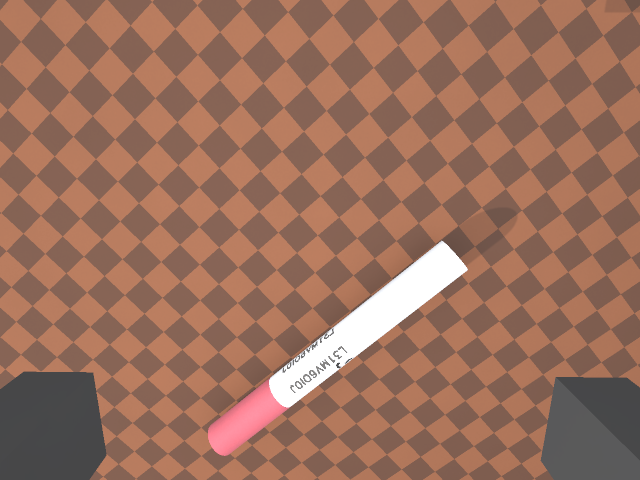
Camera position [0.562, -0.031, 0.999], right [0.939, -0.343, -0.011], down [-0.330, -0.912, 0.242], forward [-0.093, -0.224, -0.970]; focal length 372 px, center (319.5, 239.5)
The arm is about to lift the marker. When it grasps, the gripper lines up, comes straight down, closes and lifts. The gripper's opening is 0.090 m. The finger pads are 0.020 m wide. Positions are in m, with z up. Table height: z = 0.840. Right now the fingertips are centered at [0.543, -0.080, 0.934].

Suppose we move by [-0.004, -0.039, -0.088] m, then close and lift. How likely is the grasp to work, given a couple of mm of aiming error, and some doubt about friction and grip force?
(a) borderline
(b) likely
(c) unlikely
b

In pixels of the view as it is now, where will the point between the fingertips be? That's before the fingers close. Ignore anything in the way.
[343, 350]

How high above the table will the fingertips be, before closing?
0.006 m
